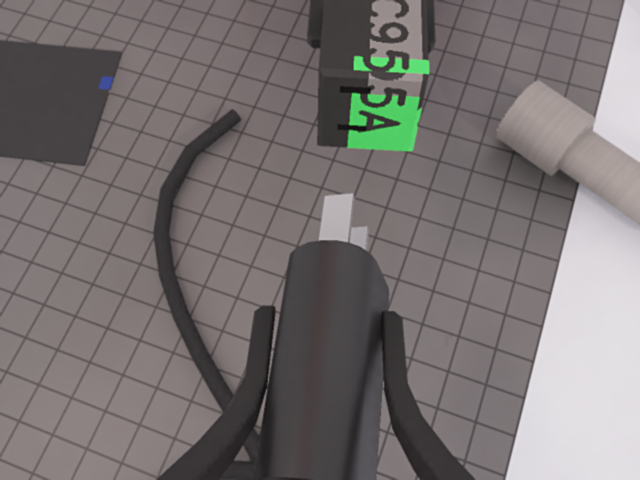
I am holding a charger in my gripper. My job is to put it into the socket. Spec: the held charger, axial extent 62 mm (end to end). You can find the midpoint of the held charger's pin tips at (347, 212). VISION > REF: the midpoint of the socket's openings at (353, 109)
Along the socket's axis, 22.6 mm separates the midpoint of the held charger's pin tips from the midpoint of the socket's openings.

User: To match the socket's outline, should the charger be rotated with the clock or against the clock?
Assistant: with
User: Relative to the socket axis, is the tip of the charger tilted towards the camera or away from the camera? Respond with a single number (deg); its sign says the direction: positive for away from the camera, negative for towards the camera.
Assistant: 1
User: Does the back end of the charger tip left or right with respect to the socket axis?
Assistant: left
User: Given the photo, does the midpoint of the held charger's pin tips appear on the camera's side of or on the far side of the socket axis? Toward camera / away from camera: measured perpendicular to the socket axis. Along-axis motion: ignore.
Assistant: far side
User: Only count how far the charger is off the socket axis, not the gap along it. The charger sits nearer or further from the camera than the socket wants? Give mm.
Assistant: Further, 8.5 mm.
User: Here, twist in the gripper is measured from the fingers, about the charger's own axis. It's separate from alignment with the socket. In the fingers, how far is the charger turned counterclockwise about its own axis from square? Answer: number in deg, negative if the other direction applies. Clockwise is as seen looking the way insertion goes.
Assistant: 18
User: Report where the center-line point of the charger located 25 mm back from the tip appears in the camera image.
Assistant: (336, 312)
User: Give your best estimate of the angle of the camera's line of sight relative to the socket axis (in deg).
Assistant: 48
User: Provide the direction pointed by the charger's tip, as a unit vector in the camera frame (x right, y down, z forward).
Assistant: [0.12, -0.84, 0.53]
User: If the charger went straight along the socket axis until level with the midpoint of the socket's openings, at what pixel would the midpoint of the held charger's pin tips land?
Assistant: (351, 133)
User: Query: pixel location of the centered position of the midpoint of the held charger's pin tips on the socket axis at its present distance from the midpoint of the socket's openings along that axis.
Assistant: (350, 190)
